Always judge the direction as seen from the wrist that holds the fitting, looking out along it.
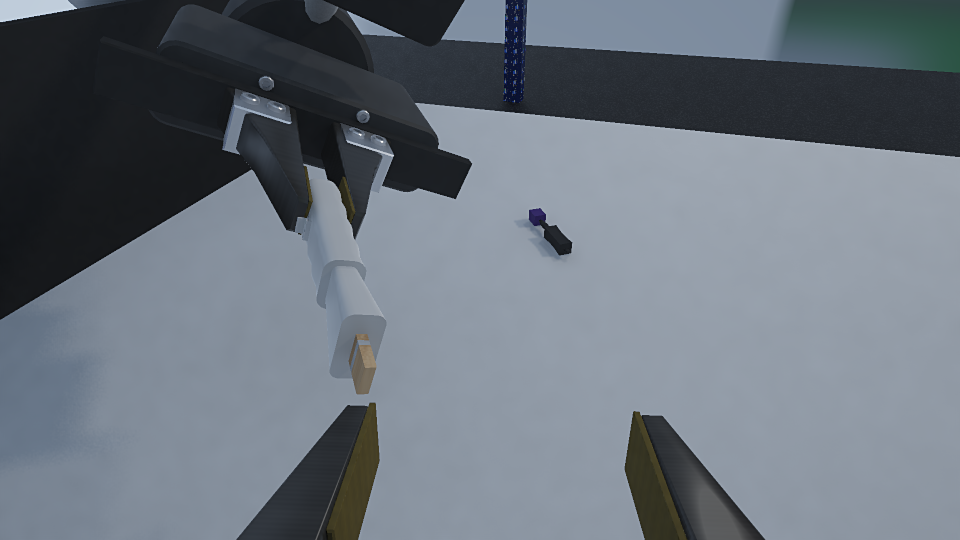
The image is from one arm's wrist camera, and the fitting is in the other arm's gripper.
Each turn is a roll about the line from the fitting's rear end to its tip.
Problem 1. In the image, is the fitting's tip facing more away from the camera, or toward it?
Toward
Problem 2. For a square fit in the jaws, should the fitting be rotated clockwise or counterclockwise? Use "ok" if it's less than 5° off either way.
Counterclockwise
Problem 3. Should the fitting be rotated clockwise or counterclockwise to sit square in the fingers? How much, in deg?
7° counterclockwise
